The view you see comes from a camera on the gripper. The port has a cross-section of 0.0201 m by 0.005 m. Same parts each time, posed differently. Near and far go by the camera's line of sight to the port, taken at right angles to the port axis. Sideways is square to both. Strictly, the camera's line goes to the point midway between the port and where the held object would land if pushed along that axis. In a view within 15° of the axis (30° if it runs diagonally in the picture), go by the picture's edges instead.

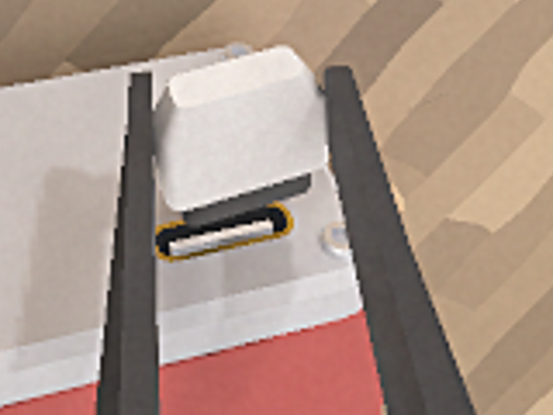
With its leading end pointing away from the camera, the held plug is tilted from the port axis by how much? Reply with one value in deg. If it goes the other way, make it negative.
+6.7

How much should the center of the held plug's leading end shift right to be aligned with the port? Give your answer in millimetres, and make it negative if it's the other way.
-3.3

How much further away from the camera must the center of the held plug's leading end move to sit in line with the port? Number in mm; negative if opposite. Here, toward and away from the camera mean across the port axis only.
-1.3

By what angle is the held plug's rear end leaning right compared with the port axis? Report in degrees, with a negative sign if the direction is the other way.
-5.7

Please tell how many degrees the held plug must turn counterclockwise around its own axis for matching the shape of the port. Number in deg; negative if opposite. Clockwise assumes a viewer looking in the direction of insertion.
+1.1

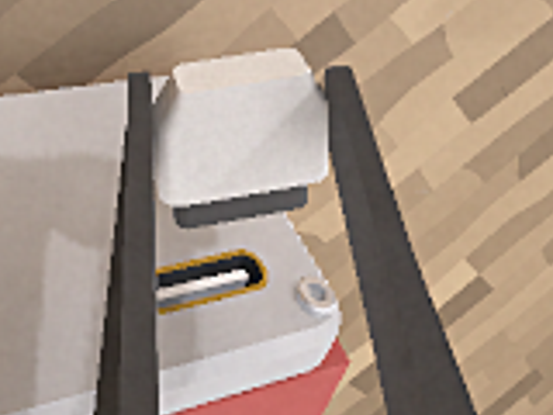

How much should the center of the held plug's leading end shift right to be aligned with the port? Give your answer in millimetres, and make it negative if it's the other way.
-0.7

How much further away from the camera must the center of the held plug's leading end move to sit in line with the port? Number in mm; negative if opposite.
-2.6

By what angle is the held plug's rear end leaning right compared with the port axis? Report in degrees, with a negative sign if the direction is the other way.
-17.6

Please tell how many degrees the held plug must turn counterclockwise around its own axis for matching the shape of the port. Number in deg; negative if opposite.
+14.6

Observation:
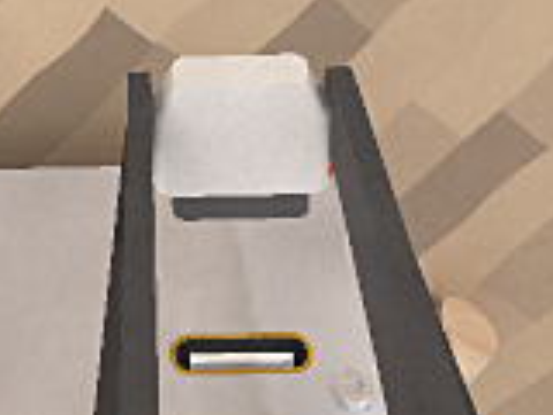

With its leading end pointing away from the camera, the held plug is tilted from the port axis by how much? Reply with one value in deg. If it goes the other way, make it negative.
0.0

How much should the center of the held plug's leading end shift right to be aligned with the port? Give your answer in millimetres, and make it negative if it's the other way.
0.0

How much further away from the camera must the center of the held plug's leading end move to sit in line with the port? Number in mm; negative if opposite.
0.0

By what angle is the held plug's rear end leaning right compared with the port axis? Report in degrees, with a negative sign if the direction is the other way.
0.0

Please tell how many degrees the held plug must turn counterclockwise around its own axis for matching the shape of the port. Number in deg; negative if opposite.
0.0

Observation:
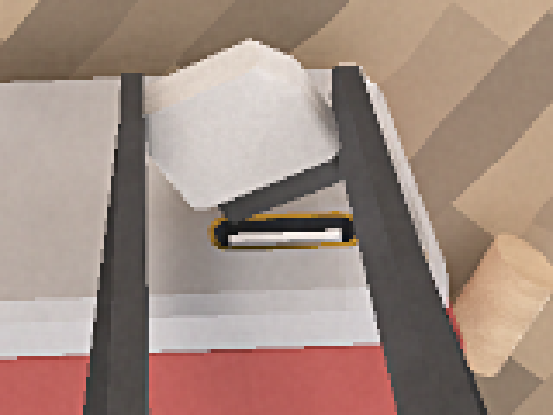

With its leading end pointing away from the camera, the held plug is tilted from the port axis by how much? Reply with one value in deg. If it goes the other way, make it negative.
+10.9

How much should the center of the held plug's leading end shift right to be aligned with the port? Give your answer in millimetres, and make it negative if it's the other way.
-0.3

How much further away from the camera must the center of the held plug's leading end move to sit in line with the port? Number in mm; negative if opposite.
-2.3

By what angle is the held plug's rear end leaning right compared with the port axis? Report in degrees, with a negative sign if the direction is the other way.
-28.2

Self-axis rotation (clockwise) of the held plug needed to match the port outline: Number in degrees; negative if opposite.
-6.1

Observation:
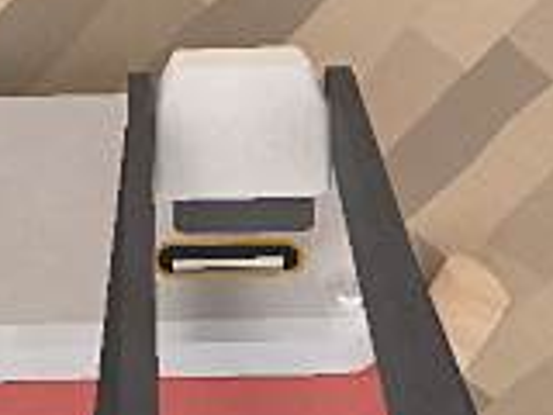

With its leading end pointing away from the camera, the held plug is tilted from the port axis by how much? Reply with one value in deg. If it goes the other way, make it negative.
-9.0

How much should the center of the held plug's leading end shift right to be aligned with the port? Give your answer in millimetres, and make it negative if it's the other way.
-2.2

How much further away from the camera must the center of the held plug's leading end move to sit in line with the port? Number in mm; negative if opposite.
+1.1

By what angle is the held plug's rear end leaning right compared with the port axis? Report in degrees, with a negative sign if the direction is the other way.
-0.8

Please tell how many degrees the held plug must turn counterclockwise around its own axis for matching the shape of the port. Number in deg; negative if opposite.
0.0

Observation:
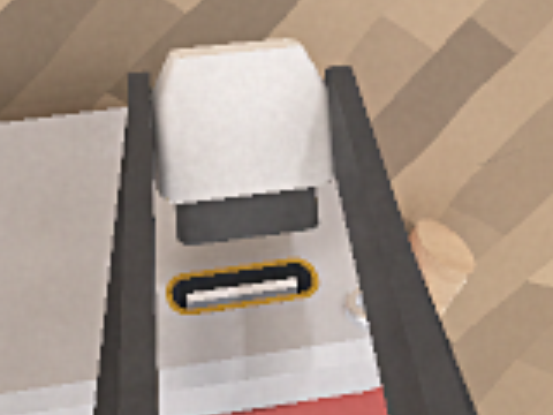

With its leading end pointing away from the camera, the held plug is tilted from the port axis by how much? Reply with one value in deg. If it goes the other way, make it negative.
-26.6

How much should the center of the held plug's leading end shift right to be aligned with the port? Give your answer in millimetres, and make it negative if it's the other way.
-0.9

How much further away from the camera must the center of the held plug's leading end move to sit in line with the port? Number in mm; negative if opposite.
+2.0

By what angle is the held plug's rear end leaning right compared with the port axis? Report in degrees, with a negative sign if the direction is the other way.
-4.3

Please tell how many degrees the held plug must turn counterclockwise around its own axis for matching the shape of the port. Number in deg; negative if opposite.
-3.3

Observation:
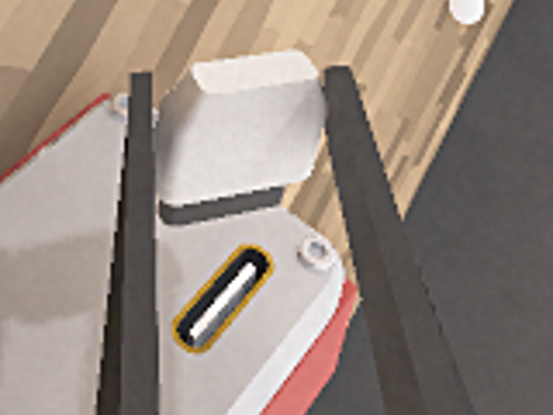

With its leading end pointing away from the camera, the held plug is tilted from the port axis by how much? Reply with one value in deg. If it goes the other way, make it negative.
-6.2

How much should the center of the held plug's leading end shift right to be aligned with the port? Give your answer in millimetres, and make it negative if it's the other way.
+3.1

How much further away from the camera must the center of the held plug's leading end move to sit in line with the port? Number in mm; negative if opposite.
+2.1

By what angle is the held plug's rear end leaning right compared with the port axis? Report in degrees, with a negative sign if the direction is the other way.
+2.9

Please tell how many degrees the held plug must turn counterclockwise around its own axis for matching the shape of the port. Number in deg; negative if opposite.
+27.8
